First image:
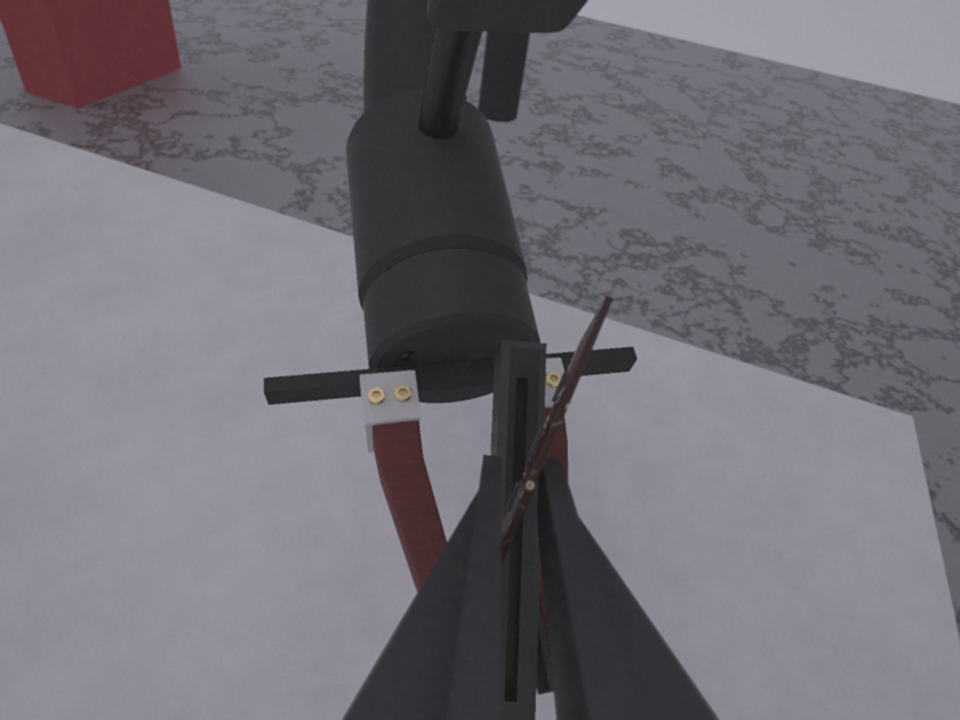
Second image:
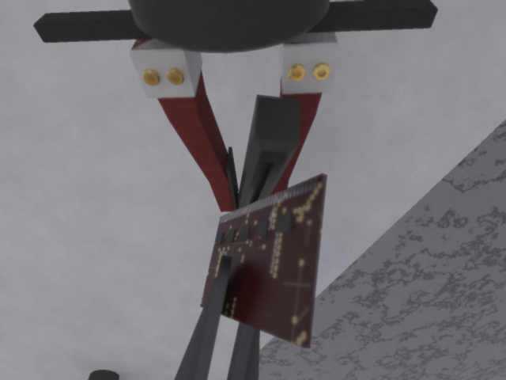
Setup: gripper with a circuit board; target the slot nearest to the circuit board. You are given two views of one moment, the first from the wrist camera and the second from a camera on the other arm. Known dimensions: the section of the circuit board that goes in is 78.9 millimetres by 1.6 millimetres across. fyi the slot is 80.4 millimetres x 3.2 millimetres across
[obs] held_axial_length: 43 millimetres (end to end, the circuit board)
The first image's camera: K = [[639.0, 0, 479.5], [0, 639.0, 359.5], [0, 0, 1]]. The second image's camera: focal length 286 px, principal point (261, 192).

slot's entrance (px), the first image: (516, 532)
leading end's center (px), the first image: (522, 485)
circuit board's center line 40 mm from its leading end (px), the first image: (530, 483)
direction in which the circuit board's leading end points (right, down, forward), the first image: [0.02, 0.20, 0.98]
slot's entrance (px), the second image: (254, 198)
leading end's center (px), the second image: (257, 201)
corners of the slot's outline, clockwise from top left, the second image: (263, 162), (274, 163), (250, 217), (244, 216)
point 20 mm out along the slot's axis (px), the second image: (252, 244)
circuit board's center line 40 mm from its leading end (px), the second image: (238, 310)
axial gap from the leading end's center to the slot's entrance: 4.7 mm
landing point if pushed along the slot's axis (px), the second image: (258, 190)
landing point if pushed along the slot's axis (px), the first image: (518, 485)
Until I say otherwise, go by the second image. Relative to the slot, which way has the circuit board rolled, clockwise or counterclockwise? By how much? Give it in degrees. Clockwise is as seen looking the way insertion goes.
clockwise, 21 degrees
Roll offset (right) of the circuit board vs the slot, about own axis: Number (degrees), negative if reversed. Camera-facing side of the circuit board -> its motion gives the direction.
+21
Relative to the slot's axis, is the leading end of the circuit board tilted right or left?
right
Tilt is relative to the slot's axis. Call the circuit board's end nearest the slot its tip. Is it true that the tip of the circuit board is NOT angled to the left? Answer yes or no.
yes
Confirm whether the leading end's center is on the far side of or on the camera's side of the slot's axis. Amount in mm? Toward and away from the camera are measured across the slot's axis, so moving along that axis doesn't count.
camera's side, 11.9 mm
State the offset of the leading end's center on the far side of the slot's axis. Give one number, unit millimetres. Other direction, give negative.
-11.9
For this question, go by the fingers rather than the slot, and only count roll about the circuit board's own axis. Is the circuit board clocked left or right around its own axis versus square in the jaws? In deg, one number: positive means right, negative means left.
+21
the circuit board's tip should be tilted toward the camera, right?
yes
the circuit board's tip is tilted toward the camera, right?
no
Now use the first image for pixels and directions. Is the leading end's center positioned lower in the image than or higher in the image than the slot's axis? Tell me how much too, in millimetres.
higher, 12.0 mm
